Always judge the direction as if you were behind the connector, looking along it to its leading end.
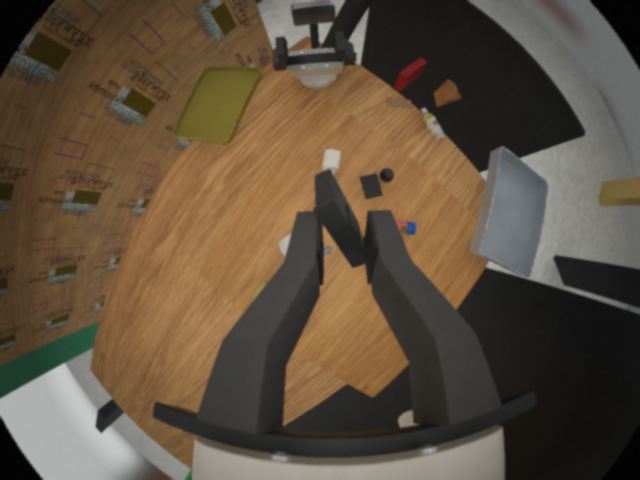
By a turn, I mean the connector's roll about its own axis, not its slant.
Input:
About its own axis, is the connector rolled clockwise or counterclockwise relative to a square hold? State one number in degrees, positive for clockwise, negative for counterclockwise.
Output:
-24

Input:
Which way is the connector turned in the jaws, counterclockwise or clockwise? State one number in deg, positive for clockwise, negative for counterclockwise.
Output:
-24
